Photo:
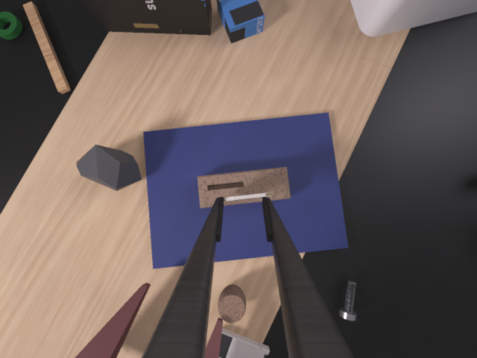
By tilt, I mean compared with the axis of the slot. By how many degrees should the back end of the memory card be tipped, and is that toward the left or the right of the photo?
17.2°, toward the left.
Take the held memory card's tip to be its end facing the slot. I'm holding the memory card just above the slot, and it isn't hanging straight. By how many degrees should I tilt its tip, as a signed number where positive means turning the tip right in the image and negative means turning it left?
17.2°
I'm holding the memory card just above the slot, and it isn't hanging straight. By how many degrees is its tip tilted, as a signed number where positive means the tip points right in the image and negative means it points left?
-17.2°
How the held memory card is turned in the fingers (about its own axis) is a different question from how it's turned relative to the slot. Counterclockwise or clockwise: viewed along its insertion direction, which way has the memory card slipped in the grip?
It has slipped counterclockwise in the grip.
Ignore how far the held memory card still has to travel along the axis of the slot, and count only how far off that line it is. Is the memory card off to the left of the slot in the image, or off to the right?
It's off to the right.
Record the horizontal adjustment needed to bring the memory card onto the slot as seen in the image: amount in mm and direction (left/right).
7.9 mm left
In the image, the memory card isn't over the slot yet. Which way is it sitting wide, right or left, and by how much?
Right, 7.9 mm
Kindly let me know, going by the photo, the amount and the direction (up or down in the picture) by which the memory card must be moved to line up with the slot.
Up, 9.0 mm
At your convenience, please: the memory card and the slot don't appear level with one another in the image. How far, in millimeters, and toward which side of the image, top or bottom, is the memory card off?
Toward the bottom, 9.0 mm
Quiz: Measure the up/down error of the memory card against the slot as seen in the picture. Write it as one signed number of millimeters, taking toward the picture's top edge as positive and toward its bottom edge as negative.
-9.0 mm
